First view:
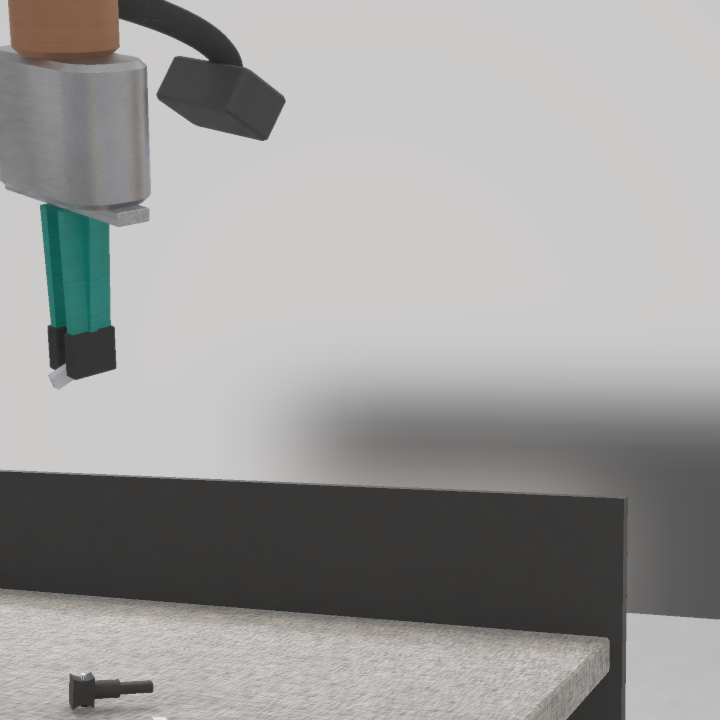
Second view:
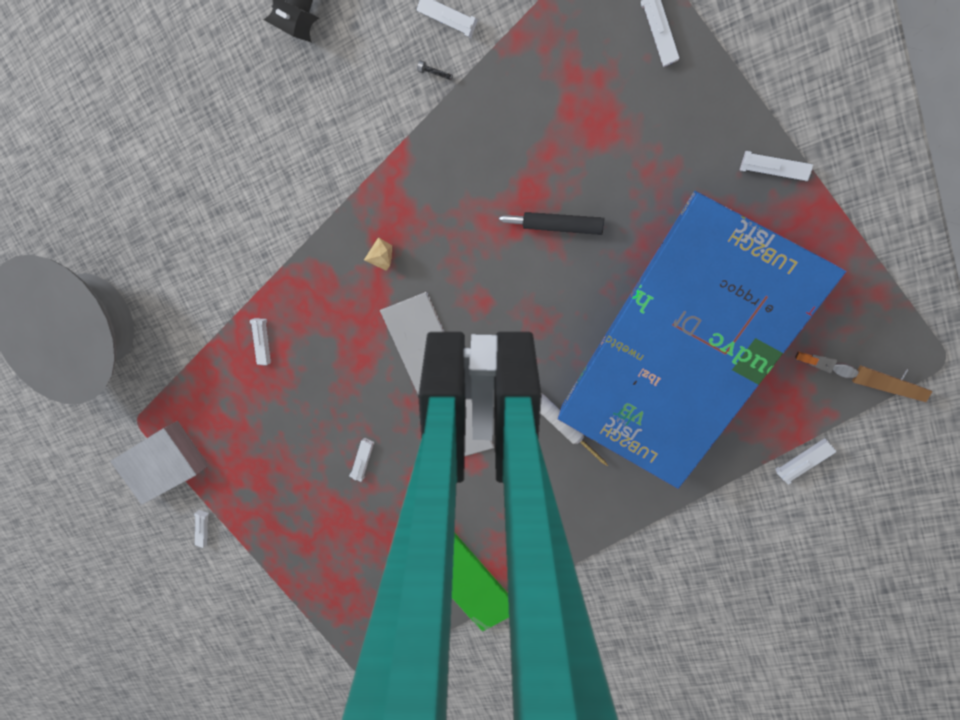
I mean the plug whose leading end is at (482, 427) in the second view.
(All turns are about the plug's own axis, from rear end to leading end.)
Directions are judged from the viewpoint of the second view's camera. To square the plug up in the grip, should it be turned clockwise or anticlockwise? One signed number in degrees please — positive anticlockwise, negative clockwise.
2
